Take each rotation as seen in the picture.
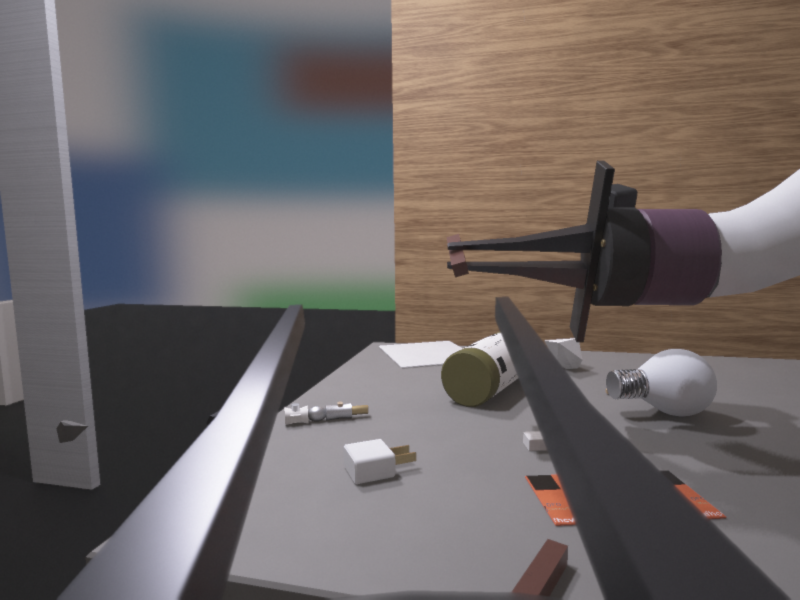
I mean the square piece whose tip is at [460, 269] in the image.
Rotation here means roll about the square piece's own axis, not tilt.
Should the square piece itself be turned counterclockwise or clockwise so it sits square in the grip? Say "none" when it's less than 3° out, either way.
Clockwise
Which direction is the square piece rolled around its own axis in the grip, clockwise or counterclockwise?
Counterclockwise
